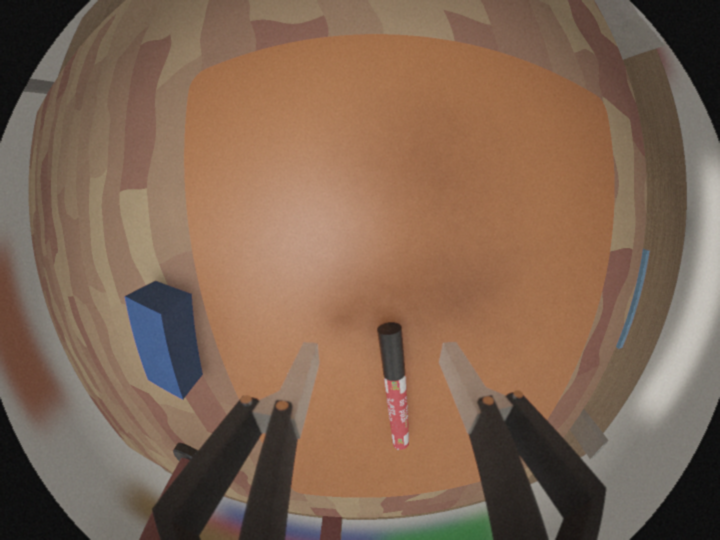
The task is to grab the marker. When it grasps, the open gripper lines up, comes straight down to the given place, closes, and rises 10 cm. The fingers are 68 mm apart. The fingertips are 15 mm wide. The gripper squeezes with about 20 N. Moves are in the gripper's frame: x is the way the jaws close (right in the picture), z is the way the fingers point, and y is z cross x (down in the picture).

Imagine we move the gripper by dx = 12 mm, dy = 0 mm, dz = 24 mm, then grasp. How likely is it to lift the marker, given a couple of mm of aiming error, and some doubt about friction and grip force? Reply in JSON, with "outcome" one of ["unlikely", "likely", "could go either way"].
{"outcome": "could go either way"}

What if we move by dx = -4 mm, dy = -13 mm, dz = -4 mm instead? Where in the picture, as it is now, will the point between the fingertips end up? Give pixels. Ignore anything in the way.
[374, 340]

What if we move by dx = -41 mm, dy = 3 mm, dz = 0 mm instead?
[306, 357]
